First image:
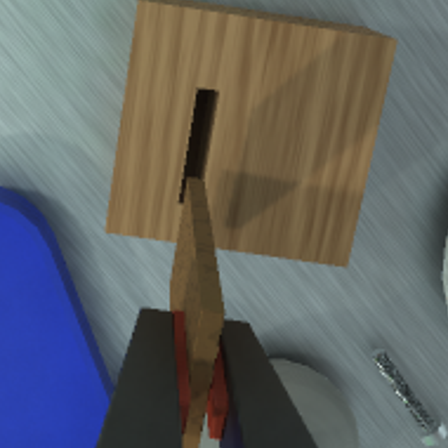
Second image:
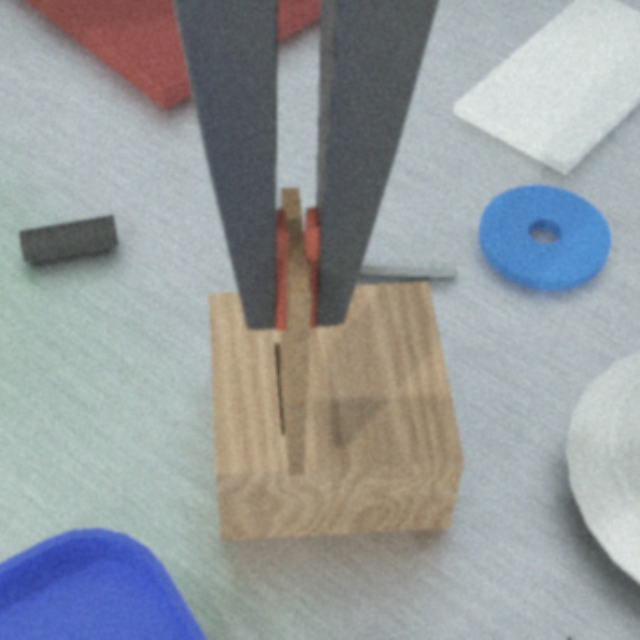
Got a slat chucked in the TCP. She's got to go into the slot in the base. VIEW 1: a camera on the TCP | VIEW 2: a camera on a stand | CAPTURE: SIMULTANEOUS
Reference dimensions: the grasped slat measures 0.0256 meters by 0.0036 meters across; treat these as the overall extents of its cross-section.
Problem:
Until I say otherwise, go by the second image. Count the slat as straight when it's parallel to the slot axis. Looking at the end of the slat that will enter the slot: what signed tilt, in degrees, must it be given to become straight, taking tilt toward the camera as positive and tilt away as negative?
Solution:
3°
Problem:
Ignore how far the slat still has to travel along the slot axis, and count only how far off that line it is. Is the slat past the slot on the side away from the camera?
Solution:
No
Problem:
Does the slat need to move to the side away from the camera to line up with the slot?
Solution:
Yes
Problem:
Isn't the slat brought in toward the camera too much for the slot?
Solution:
Yes
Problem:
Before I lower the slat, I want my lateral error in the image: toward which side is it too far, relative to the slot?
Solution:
The right.
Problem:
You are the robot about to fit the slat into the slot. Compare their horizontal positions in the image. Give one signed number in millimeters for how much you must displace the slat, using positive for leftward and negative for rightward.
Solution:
+1 mm
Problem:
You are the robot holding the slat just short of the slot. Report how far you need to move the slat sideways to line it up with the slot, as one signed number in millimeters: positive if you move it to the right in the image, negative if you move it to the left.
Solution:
-1 mm
